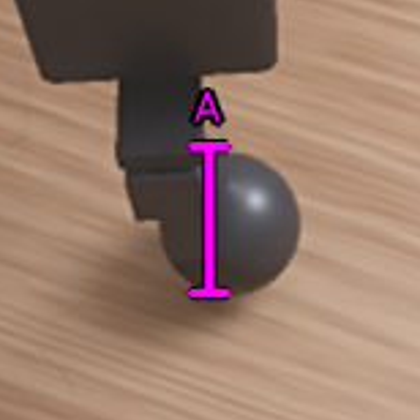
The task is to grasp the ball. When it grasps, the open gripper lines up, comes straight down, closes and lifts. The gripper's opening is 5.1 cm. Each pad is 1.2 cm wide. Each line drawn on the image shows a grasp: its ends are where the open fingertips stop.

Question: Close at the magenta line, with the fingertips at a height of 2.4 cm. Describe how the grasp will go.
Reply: It's held firmly, and lifts cleanly.
